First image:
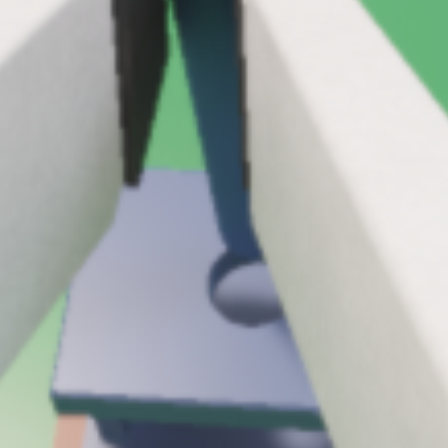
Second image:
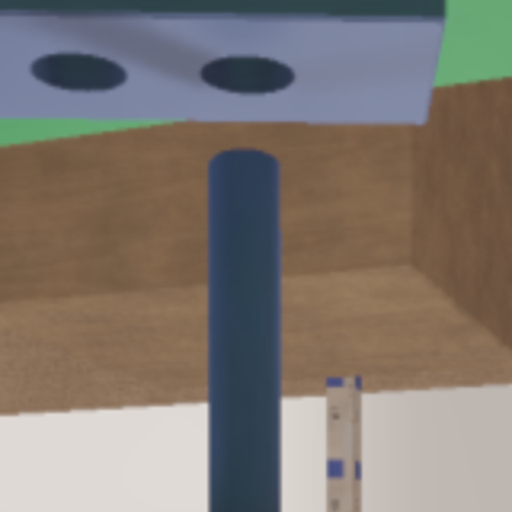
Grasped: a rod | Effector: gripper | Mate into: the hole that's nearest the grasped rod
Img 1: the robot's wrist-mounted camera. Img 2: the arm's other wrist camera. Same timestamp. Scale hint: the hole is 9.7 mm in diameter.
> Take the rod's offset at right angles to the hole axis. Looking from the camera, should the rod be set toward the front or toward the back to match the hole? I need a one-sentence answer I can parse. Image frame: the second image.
It should be set toward the front.
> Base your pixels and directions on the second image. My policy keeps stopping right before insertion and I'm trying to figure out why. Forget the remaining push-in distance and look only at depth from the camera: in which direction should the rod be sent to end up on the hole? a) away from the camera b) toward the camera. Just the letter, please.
b
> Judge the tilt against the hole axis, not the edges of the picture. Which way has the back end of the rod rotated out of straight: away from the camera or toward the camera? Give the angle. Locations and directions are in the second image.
Toward the camera, 2°
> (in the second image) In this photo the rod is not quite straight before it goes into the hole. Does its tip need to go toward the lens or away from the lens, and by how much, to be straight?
Toward the lens, 2°
